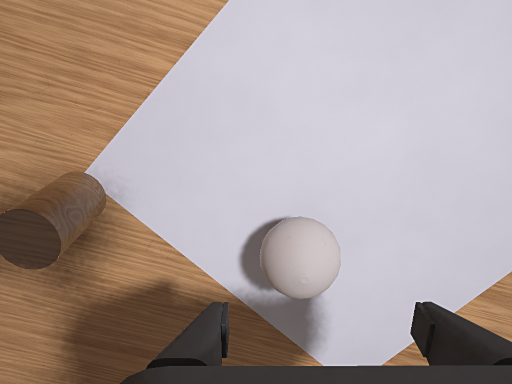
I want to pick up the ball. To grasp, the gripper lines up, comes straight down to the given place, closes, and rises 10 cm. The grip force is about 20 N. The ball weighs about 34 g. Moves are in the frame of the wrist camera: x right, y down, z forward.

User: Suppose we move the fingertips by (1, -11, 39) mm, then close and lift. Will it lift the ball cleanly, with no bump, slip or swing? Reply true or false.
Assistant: false

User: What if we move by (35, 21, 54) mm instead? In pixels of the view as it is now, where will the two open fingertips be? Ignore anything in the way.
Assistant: (295, 322) and (433, 322)

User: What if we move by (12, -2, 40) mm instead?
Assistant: (255, 289) and (403, 289)

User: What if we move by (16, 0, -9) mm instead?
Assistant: (266, 324) and (460, 324)

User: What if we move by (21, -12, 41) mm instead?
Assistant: (272, 270) and (419, 270)
